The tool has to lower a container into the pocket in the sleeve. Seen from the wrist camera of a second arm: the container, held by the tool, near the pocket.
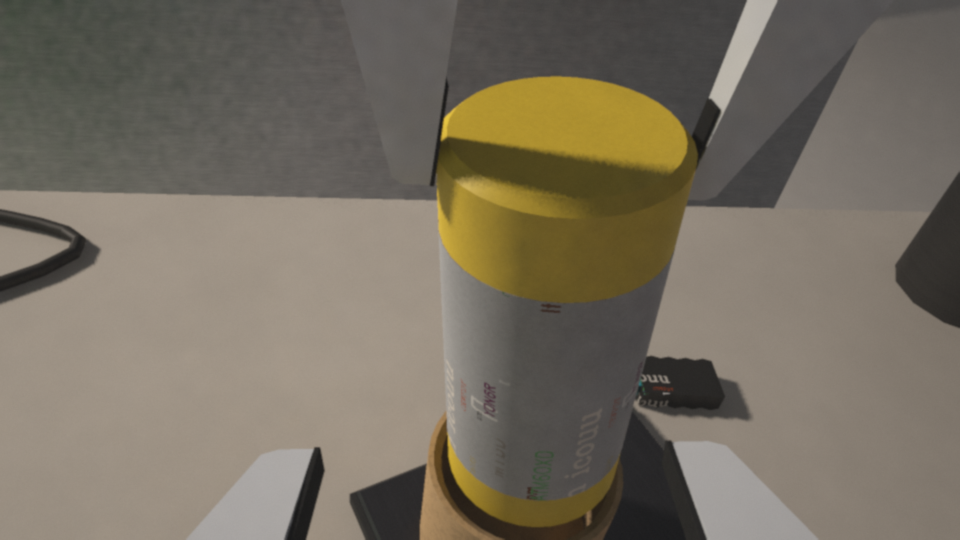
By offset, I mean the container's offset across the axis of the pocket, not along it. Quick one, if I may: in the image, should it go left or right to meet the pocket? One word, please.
left

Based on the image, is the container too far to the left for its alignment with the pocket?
No

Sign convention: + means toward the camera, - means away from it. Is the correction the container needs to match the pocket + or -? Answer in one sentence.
The correction is +.

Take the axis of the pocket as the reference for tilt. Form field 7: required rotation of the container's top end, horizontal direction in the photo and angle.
Right, 6°

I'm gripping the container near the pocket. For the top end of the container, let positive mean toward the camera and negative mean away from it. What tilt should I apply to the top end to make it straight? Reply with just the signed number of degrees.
-3

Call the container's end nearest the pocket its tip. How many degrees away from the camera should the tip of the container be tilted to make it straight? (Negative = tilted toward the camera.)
-3°
